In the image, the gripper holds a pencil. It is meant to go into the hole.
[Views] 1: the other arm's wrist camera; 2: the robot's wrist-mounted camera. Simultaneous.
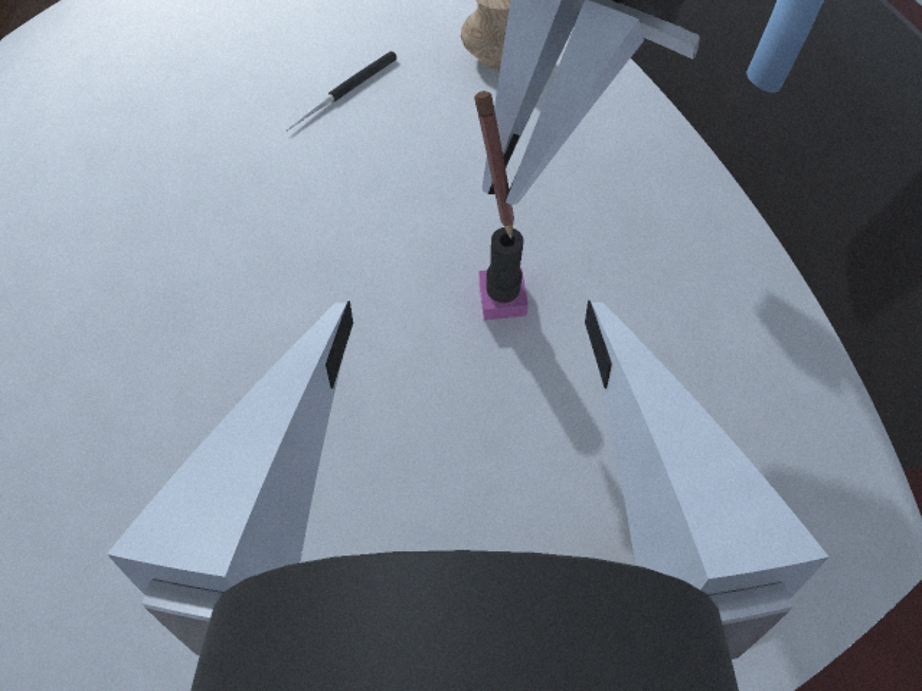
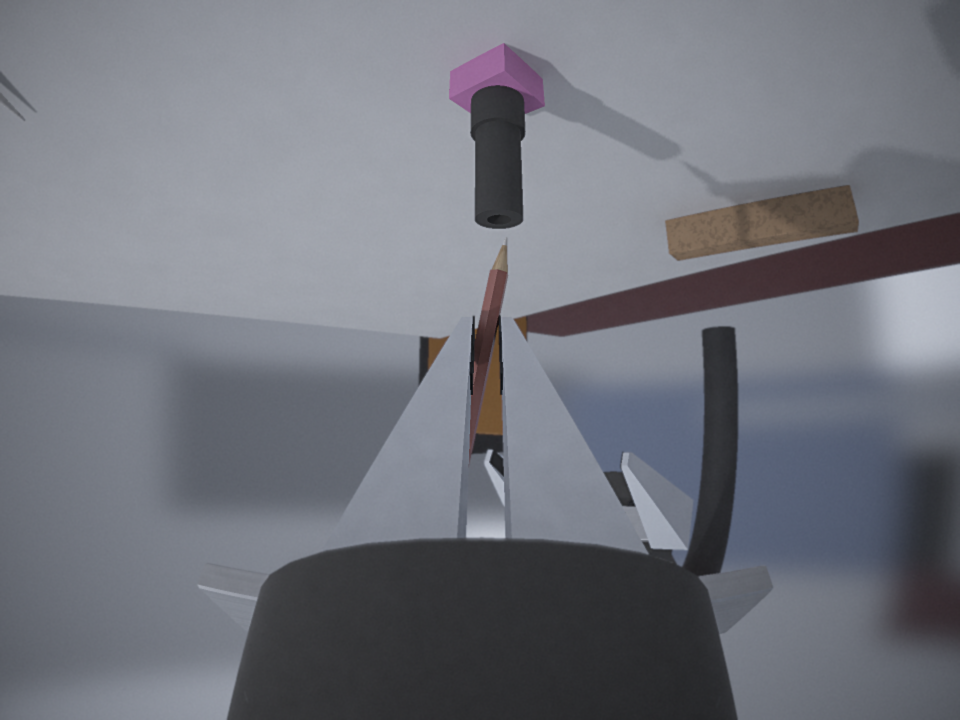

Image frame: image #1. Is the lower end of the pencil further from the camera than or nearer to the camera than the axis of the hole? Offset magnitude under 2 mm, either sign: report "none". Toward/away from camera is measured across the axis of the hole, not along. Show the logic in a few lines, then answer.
Image #1: leading end at (510, 238), hole at (507, 240)
Image #2: leading end at (506, 237), hole at (499, 219)
Let g be the gap along the axis, d the offset away from image #1's camera, and s the offset to the right in image #1
s ≈ 1.7 mm
In image #1 it looks 1.4 mm out along the axis: 0.55 g + 0.83 d = 1.4
In image #2 it looks 6.5 mm out along the axis: 0.91 g - 0.37 d - 0.17 s = 6.5
Solving: g = 6.4 mm, d = -2.6 mm
So: nearer
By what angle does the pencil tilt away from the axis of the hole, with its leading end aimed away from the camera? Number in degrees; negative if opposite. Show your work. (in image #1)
If it were straight, the pencil would be seen about 34° from end-on
It's seen about 40° from end-on
Its back end leans 40 - 34 = 6° further from the camera, so its leading end points nearer to the camera
So: -6
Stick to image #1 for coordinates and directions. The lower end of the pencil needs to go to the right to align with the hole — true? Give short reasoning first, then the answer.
Leading end at (510, 238), hole at (507, 240)
Gap along the axis ≈ 6.4 mm
Pushed straight in, it lands at (510, 244)
Its miss has a component of 3.2 px to the right
Scale that way ≈ 1.84 px/mm
Offset = 3.2 / 1.84 = 1.7 mm
So: no
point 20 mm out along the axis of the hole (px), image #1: (509, 219)
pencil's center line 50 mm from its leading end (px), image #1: (497, 169)
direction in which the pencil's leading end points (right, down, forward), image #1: [0.19, 0.47, 0.86]
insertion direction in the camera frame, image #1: [0.03, 0.37, 0.93]
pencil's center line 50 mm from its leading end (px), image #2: (478, 372)
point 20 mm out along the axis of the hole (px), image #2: (499, 271)
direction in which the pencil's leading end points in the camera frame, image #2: [0.20, -0.97, 0.13]
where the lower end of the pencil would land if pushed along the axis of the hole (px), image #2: (506, 221)
